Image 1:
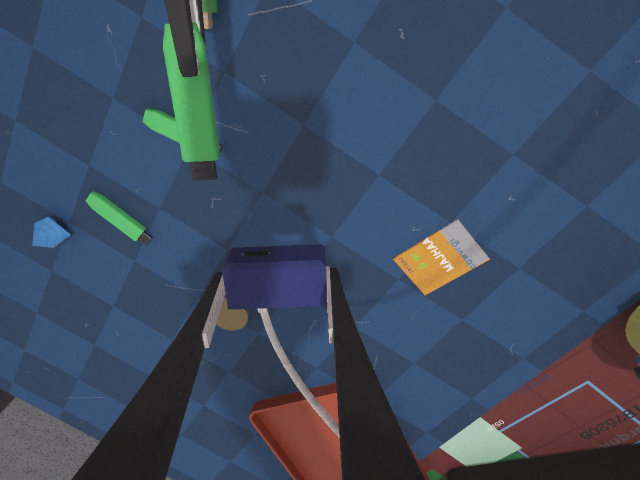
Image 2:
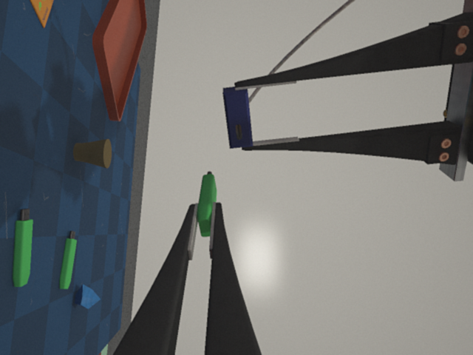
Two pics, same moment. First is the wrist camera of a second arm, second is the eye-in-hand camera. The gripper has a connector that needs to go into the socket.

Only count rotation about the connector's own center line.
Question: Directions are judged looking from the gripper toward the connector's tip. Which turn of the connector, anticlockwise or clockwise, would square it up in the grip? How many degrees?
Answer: 4° clockwise
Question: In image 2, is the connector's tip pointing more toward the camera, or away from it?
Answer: Away
